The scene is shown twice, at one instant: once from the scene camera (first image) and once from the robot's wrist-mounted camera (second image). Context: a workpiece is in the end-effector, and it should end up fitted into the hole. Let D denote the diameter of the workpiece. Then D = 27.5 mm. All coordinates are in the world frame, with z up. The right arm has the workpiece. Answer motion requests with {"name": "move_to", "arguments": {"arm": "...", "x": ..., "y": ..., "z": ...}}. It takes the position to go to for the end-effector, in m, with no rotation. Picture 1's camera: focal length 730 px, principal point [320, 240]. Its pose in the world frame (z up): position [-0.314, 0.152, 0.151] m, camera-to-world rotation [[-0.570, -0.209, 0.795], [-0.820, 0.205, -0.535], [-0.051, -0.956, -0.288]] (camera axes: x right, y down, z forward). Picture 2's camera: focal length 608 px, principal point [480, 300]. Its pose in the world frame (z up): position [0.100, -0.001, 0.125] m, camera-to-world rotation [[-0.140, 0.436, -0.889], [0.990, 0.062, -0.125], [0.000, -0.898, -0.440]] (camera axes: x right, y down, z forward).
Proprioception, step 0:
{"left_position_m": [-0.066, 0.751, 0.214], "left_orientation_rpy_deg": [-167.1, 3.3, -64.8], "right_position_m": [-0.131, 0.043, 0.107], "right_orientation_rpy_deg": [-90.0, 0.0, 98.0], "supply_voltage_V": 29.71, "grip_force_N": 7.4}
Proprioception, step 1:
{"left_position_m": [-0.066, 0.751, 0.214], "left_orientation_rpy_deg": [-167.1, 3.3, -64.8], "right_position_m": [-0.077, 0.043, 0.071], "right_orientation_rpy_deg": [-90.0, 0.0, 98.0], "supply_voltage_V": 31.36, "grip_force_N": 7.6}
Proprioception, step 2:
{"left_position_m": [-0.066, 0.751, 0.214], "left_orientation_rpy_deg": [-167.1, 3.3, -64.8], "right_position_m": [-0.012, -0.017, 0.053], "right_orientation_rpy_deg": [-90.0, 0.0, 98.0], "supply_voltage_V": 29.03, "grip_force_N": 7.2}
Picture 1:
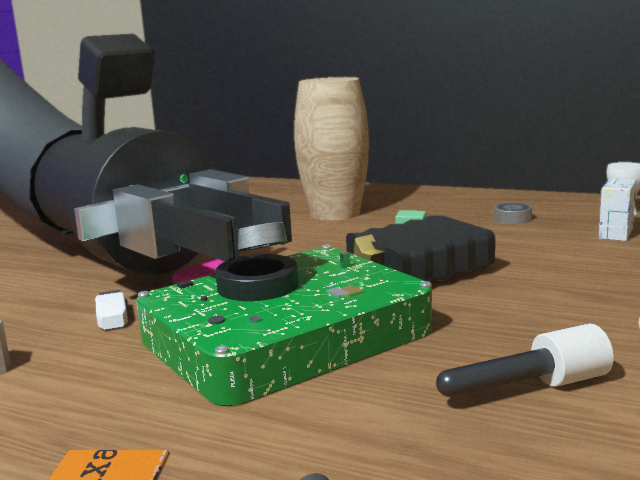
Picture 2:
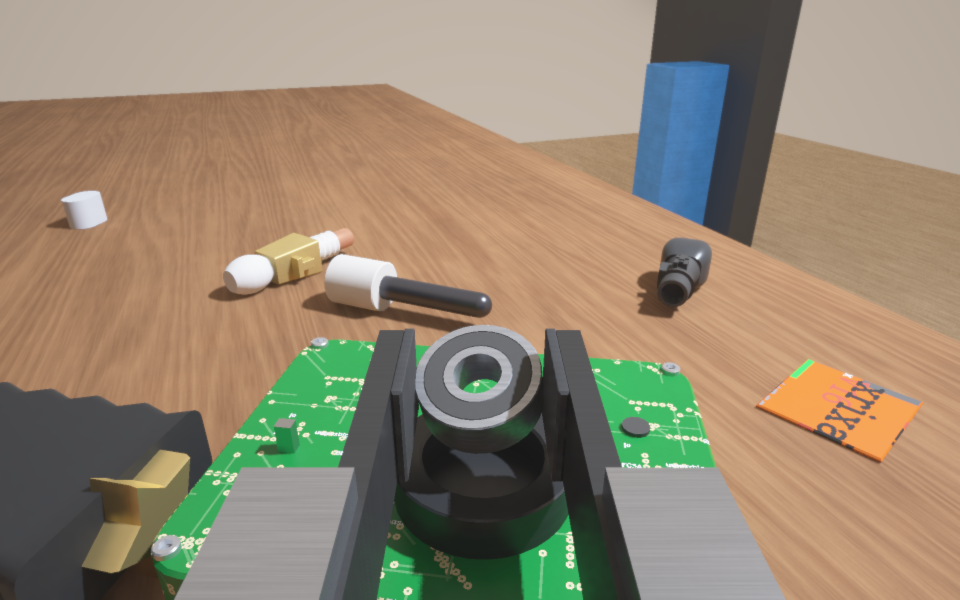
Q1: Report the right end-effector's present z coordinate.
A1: 0.053 m
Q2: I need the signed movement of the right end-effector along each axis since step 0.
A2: [0.119, -0.060, -0.054]
